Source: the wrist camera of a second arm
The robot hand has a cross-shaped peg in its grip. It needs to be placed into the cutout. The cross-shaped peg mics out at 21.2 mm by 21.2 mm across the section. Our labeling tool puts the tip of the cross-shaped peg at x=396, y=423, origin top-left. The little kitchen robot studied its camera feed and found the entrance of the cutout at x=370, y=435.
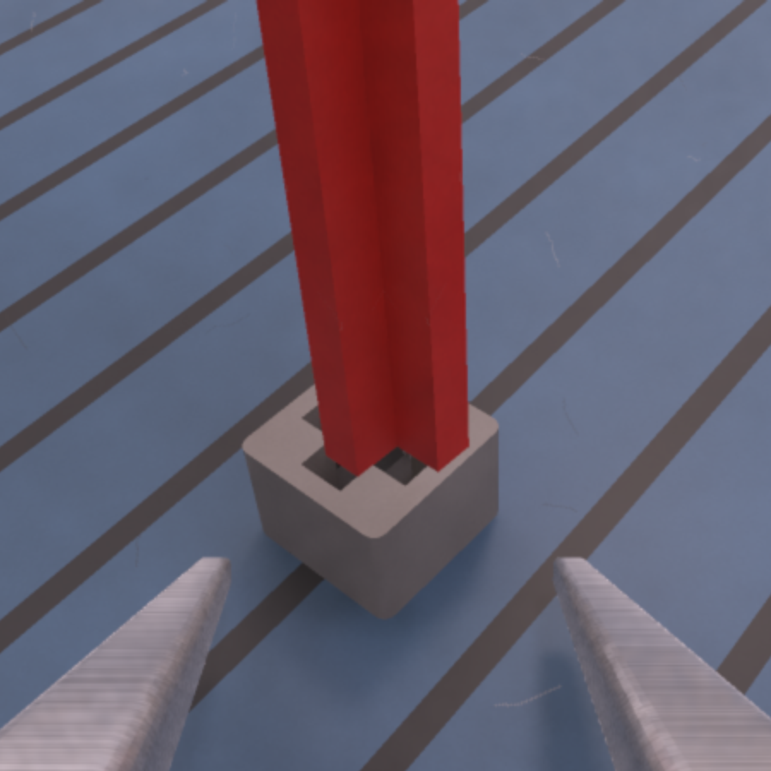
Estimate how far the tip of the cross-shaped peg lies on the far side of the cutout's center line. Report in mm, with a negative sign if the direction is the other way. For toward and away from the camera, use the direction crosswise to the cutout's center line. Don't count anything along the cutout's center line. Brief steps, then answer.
Tip at x=396, y=423, cutout at x=370, y=435
Gap along the axis ≈ 26.7 mm
Pushed straight in, it lands at x=407, y=539
Its miss has a component of 107.9 px nearer to the camera
Scale that way ≈ 4.73 px/mm
Offset = 107.9 / 4.73 = 22.8 mm
Answer: -22.8

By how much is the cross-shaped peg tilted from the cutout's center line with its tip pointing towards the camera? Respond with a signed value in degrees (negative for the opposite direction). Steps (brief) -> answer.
Tip at x=396, y=423
50 mm back along its center line: x=367, y=91
If it were straight, that would be at x=366, y=102
The difference has a component of 11.4 px further from the camera
At about 5.02 px/mm, that's 11.4 / 5.02 = 2.3 mm
Its top leans asin(2.3 / 50) = 3° that way, so its tip points nearer to the camera
Answer: 3
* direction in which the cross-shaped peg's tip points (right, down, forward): [0.06, 0.71, 0.70]
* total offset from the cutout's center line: 23.2 mm
